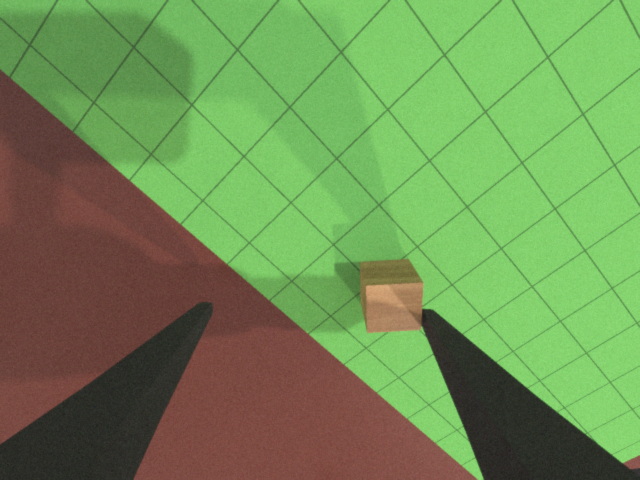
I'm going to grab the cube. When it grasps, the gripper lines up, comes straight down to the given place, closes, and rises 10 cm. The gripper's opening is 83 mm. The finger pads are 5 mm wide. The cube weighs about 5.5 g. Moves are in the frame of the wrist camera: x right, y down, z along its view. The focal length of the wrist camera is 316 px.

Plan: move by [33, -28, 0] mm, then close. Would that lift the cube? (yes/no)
no

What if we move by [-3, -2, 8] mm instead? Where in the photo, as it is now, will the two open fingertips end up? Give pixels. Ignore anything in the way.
[211, 297] and [406, 303]

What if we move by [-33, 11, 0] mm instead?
[131, 334] and [337, 341]

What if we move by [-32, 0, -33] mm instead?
[68, 330] and [347, 338]

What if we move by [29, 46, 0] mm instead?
[284, 421] and [490, 426]
